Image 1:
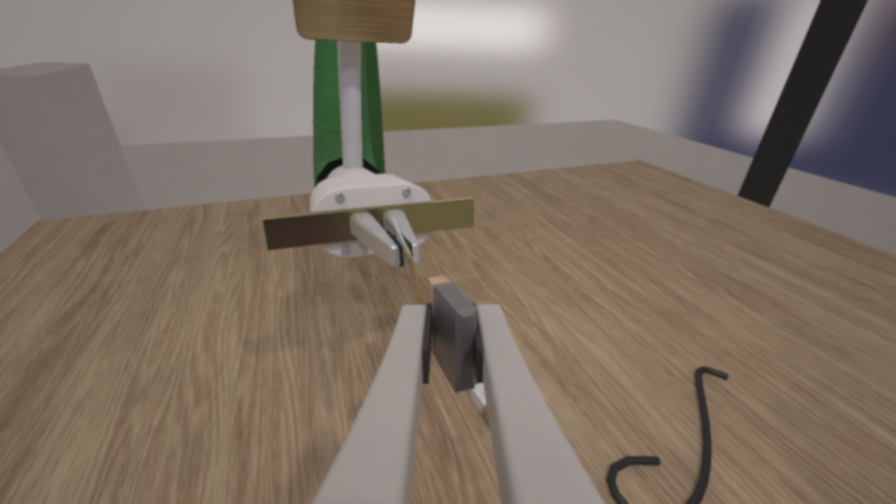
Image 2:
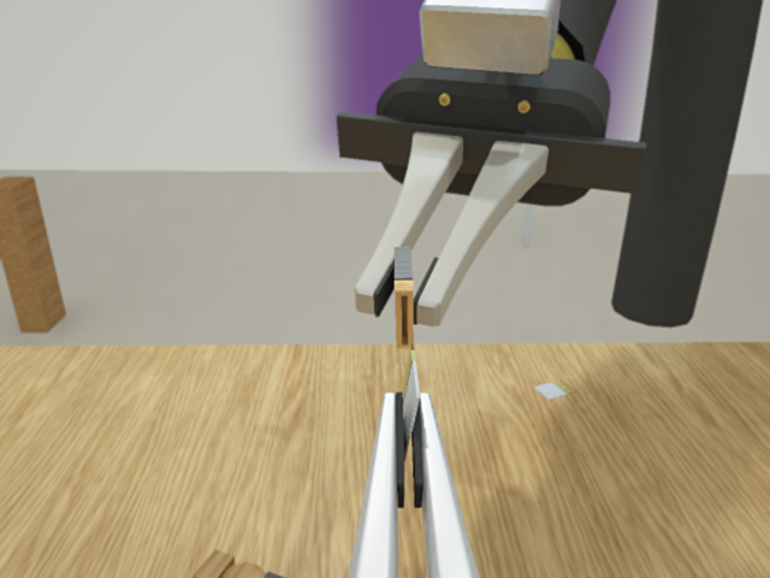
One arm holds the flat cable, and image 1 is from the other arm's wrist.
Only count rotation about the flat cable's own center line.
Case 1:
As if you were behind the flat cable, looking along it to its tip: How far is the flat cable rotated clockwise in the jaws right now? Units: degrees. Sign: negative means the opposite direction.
10.3
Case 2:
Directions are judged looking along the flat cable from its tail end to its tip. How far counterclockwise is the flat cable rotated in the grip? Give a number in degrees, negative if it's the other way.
-10.3
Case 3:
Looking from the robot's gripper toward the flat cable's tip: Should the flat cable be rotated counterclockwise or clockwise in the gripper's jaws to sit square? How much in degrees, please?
counterclockwise, 10.3°
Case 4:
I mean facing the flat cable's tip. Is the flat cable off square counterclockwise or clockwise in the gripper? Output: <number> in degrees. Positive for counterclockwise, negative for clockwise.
10.3
